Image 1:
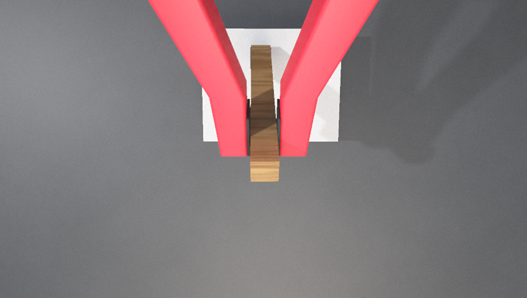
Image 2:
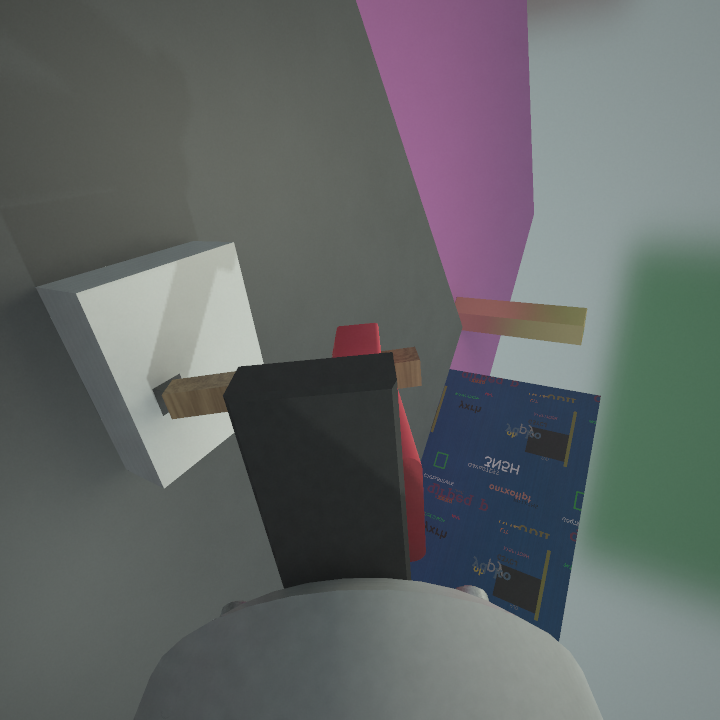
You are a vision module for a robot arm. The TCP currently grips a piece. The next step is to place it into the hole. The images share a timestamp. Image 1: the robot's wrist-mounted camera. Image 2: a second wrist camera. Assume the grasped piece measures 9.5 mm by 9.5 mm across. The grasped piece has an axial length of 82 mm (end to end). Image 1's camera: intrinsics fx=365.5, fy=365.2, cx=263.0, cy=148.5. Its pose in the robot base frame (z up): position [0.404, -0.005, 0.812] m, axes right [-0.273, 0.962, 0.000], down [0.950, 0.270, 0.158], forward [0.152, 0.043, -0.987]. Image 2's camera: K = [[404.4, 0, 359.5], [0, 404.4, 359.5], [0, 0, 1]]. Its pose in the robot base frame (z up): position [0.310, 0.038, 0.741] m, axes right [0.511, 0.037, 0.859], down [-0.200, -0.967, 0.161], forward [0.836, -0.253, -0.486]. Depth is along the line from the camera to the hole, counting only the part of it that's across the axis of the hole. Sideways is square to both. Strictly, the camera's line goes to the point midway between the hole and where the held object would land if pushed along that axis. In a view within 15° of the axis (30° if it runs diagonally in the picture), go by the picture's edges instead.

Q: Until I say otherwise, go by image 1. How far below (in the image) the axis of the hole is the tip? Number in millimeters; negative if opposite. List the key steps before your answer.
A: Tip at x=260, y=53, hole at x=260, y=58
Gap along the axis ≈ 2.8 mm
Pushed straight in, it lands at x=260, y=54
Its miss has a component of 3.8 px toward the top of the picture
Scale that way ≈ 2.03 px/mm
Offset = 3.8 / 2.03 = 1.9 mm
=> -1.9

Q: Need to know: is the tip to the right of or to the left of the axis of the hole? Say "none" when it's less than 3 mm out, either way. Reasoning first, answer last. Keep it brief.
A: Tip at x=260, y=53, hole at x=260, y=58
Gap along the axis ≈ 2.8 mm
Pushed straight in, it lands at x=260, y=54
Its miss has a component of 0.0 px to the left
Scale that way ≈ 1.98 px/mm
Offset = 0.0 / 1.98 = 0.0 mm
=> none

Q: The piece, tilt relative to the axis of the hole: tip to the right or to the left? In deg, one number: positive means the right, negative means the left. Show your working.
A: Tip at x=260, y=53
50 mm back along its center line: x=262, y=114
If it were straight, that would be at x=259, y=40
The difference has a component of 2.9 px to the right
At about 2.64 px/mm, that's 2.9 / 2.64 = 1.1 mm
Its rear end leans asin(1.1 / 50) = 1° that way, so its tip points to the left
=> -1

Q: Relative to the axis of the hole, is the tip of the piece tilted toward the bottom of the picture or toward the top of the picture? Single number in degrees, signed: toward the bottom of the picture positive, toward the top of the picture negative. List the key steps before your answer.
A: Tip at x=260, y=53
50 mm back along its center line: x=262, y=114
If it were straight, that would be at x=259, y=40
The difference has a component of 73.6 px toward the bottom of the picture
At about 2.69 px/mm, that's 73.6 / 2.69 = 27.4 mm
Its rear end leans asin(27.4 / 50) = 33° that way, so its tip points toward the top of the picture
=> -33
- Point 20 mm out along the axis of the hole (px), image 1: x=260, y=54
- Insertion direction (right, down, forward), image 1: [0.00, -0.16, 0.99]
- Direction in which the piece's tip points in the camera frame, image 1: [-0.02, -0.67, 0.74]
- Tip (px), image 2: x=172, y=399
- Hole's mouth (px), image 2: x=171, y=394
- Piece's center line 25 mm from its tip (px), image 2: x=247, y=389
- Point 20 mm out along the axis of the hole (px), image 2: x=212, y=407
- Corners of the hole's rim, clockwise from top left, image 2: x=152, y=389, x=179, y=373, x=189, y=399, x=163, y=416
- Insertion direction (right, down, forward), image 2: [-0.86, -0.16, 0.49]
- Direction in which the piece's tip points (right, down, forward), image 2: [-0.99, 0.13, 0.01]
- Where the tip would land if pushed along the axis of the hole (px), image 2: x=166, y=397

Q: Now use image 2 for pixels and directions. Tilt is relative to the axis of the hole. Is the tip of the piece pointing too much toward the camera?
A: Yes

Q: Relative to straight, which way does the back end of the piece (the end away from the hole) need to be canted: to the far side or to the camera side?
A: Camera side
